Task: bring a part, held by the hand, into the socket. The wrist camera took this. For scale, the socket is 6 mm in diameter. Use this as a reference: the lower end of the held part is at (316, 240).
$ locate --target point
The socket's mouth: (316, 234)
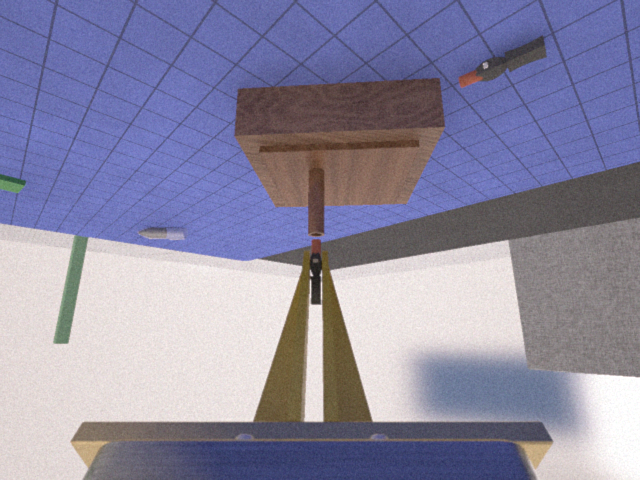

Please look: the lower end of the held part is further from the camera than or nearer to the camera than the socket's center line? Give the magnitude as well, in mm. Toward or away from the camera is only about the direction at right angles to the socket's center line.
0.0 mm
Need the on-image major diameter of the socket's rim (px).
11 px
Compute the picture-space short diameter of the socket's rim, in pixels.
3 px
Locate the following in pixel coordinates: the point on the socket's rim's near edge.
(316, 233)
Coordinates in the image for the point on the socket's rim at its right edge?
(321, 234)
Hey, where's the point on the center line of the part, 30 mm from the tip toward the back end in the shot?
(316, 296)
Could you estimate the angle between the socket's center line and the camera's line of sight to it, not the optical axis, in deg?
74 deg
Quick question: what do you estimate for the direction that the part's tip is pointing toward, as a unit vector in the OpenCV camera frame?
[0.00, -0.97, 0.26]
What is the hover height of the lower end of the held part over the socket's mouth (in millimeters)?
3.0 mm
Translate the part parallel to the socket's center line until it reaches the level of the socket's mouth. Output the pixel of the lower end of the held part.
(316, 234)
